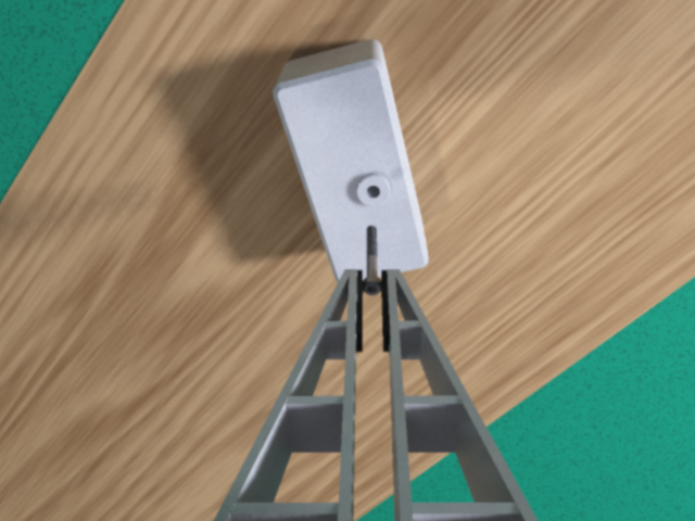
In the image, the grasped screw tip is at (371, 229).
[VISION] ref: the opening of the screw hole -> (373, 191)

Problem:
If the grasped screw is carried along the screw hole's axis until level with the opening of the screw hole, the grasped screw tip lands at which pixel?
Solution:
(371, 201)
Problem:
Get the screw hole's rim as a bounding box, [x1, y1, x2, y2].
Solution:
[366, 185, 380, 198]
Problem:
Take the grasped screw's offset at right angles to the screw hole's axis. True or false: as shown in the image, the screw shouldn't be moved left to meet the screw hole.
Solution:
True
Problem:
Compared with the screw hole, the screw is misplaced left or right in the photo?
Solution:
Left
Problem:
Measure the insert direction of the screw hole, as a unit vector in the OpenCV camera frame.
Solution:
[0.00, -0.54, 0.84]
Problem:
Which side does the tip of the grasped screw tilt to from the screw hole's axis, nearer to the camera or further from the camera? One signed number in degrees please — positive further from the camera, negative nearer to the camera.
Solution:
-5
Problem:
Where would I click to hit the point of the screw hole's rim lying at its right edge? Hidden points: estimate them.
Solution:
(380, 191)
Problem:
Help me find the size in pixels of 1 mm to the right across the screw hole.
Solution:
3.3
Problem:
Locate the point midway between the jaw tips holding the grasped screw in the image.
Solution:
(372, 278)
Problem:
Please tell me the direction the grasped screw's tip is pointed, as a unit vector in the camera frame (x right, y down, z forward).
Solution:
[0.00, -0.61, 0.79]
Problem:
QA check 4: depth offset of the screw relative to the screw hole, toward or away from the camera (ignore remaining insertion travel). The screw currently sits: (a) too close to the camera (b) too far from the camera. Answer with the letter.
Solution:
b
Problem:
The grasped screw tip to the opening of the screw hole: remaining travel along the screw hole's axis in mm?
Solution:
17.9 mm
